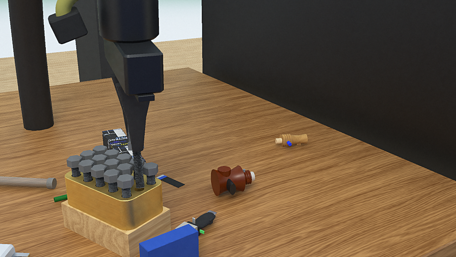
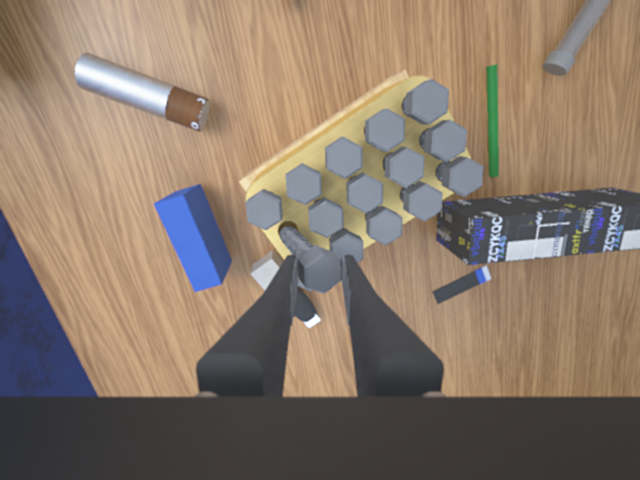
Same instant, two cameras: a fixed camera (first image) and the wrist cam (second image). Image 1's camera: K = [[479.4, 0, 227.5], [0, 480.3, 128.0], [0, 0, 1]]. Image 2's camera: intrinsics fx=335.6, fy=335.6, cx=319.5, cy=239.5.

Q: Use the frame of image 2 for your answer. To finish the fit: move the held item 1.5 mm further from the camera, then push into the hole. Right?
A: No. That move goes the wrong way. Swing the held item's back end 15.7 degrees to the left, pivoting on its leading end. Move the held item 1.5 mm nearer to the camera. Then slide it straight in.
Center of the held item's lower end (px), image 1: (140, 187)
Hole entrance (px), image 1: (139, 189)
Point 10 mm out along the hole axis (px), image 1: (138, 181)
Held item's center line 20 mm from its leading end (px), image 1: (138, 169)
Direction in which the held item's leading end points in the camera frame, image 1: [0.09, 0.99, 0.10]
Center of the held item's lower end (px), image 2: (288, 234)
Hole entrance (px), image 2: (288, 231)
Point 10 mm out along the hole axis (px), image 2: (288, 236)
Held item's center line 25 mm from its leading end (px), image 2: (302, 250)
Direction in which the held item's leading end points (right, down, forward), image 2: [-0.35, -0.31, 0.88]
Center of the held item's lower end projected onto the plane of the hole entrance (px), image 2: (288, 233)
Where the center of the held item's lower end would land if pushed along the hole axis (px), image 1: (140, 188)
